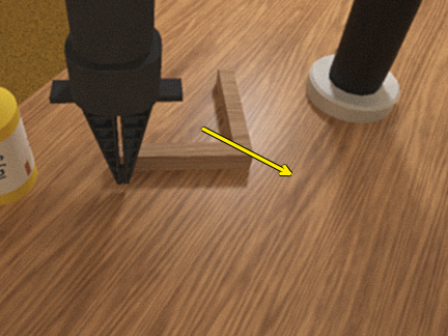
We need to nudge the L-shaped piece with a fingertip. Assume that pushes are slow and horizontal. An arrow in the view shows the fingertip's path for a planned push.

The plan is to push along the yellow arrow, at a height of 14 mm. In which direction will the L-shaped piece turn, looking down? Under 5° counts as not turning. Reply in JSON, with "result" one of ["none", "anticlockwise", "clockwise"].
{"result": "none"}
